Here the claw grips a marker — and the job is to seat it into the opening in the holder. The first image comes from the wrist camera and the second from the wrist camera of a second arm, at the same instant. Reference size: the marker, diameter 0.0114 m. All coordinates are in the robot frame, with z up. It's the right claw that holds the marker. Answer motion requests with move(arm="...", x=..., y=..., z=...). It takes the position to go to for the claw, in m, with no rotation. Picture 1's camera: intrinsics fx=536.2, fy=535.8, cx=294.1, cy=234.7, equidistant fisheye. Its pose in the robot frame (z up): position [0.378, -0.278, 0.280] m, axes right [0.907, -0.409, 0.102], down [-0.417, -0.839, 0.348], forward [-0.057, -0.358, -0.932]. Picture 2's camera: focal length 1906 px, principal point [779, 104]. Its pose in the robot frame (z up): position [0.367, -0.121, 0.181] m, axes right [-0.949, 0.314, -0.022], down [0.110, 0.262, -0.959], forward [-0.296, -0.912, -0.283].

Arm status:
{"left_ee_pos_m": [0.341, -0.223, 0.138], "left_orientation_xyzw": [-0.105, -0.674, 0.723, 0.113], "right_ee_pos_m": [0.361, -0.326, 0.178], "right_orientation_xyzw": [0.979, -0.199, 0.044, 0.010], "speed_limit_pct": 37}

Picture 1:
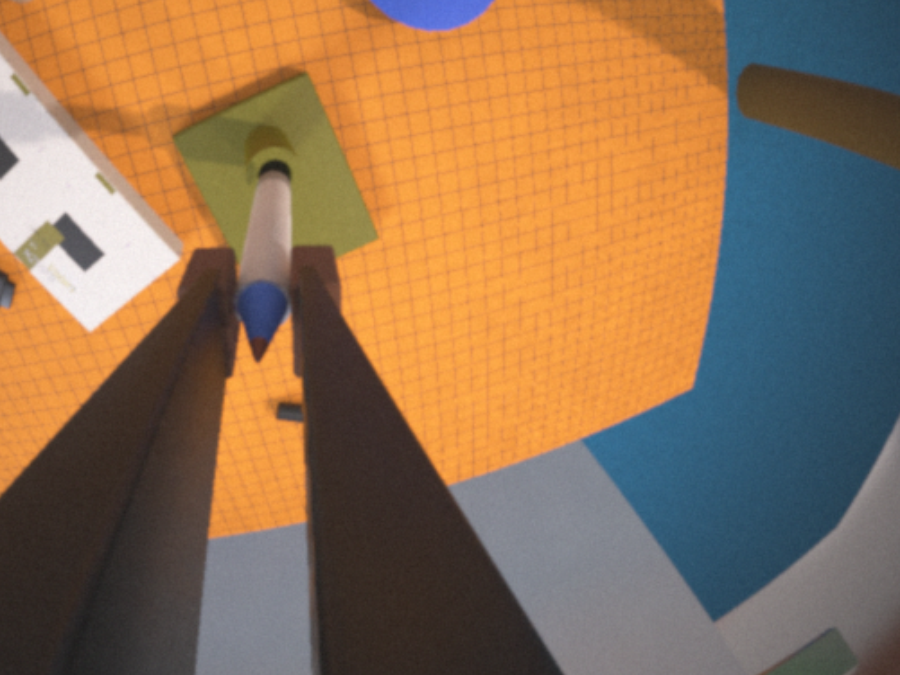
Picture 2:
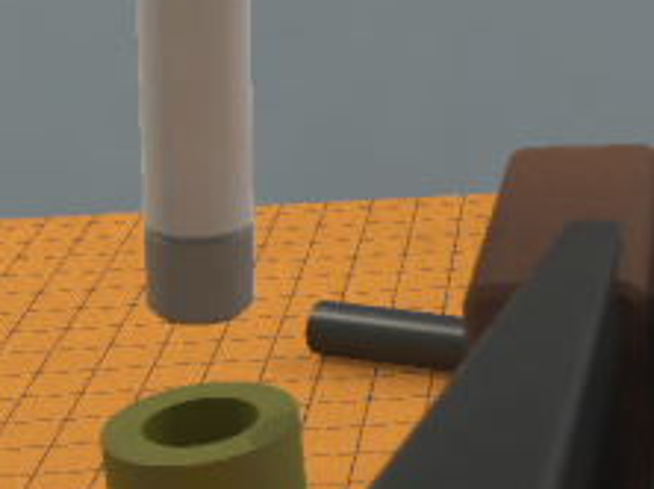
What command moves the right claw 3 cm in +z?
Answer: move(arm="right", x=0.361, y=-0.326, z=0.208)
